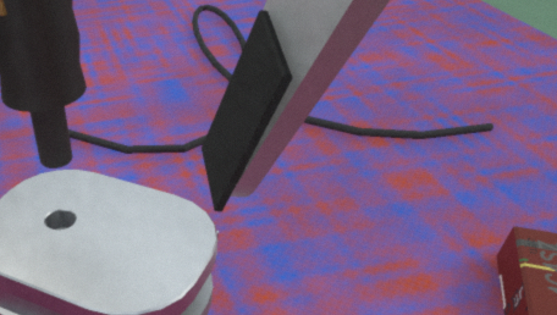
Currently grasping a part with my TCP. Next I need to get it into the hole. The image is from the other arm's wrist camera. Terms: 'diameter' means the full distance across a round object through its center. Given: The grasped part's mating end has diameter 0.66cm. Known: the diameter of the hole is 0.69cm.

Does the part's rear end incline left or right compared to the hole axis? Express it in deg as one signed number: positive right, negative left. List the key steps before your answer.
Lower end at [56, 159]
20 mm back along its center line: [38, 61]
If it were straight, that would be at [42, 62]
The difference has a component of 4.0 px left
At about 5.7 px/mm, that's 4.0 / 5.7 = 0.7 mm
Its rear end leans asin(0.7 / 20) = 2° that way, so its lower end points right
So: -2
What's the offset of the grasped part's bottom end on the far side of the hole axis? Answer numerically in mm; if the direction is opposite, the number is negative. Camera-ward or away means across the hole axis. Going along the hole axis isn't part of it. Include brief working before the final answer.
Lower end at [56, 159], hole at [60, 219]
Gap along the axis ≈ 15.8 mm
Pushed straight in, it lands at [65, 221]
Its miss has a component of 2.7 px to the near side
Scale that way ≈ 2.83 px/mm
Offset = 2.7 / 2.83 = 1.0 mm
So: -1.0
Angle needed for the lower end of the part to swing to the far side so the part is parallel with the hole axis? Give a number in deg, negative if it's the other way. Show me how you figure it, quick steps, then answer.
If it were straight, the part would be seen about 58° from end-on
It's seen about 59° from end-on
Its rear end leans 59 - 58 = 1° to the far side, so its lower end points to the near side
So: 1
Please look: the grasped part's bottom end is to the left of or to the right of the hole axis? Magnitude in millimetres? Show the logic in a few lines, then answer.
Lower end at [56, 159], hole at [60, 219]
Gap along the axis ≈ 15.8 mm
Pushed straight in, it lands at [65, 221]
Its miss has a component of 4.6 px right
Scale that way ≈ 4.54 px/mm
Offset = 4.6 / 4.54 = 1.0 mm
So: Right, 1.0 mm
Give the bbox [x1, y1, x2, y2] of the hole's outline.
[44, 209, 75, 229]
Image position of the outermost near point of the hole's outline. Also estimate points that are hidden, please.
[61, 229]
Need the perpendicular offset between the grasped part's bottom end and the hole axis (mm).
1.4 mm
